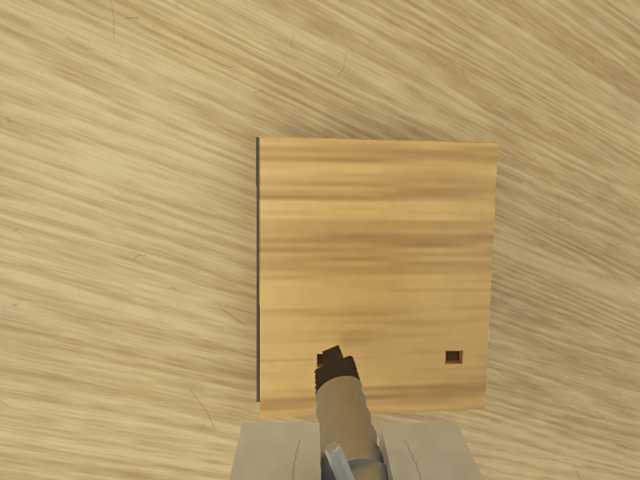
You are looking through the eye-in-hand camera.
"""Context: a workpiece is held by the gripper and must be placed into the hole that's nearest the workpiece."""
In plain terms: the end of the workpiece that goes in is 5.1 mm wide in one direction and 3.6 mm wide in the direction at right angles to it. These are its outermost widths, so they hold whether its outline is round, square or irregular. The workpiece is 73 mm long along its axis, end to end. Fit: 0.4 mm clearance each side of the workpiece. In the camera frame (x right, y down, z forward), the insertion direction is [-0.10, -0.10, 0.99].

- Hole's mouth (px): (326, 360)
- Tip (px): (332, 353)
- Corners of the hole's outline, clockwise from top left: (317, 354), (335, 354), (334, 366), (317, 367)
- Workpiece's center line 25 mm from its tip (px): (338, 387)
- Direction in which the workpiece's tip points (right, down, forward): [-0.02, -0.06, 1.00]
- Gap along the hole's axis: 12.1 mm
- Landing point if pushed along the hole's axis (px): (327, 339)
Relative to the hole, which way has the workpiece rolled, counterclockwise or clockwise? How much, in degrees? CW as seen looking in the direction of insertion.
23° counterclockwise
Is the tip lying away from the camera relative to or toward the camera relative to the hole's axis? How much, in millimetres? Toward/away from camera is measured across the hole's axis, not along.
6.3 mm toward
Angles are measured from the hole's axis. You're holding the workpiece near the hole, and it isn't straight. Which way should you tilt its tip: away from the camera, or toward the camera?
toward
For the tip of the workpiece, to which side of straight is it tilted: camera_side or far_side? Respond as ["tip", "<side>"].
["tip", "far_side"]
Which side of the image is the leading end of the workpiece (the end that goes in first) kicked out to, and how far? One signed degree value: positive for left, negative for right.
-4°
